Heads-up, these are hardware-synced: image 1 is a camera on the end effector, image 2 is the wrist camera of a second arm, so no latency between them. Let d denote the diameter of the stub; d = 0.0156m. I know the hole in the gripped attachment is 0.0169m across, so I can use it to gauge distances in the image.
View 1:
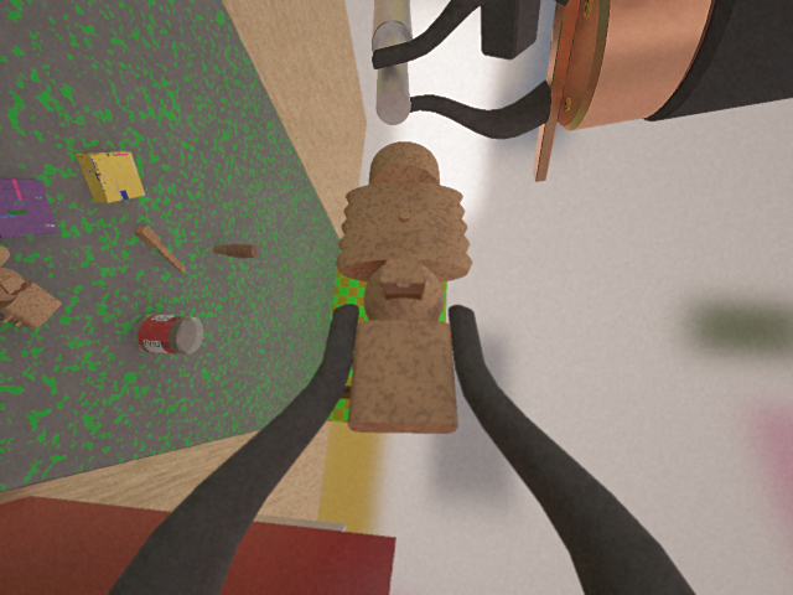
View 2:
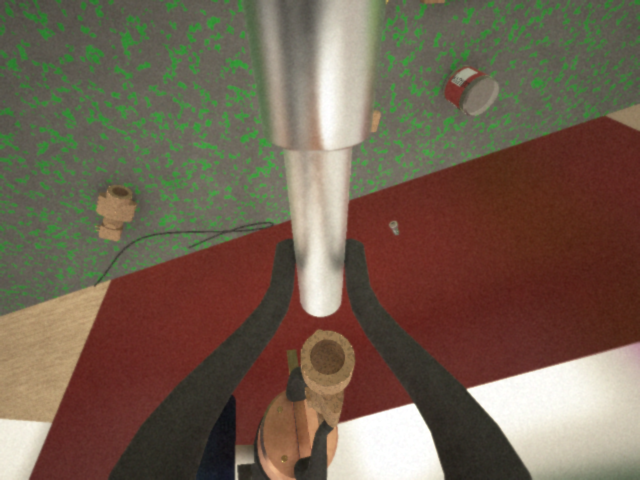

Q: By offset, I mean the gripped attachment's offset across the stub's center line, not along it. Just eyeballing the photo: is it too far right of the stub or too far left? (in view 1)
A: It's too far right.
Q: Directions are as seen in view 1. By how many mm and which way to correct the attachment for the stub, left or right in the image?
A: 4.0 mm left
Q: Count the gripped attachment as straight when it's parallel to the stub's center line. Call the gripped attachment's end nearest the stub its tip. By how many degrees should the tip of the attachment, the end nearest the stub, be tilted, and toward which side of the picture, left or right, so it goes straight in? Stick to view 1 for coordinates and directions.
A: 2° to the left
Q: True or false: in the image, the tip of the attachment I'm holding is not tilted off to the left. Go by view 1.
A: True
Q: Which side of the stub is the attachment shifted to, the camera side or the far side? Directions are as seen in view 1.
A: The far side, 1.9 mm.
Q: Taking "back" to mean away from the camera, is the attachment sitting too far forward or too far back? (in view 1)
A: too far back
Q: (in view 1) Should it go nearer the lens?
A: Yes
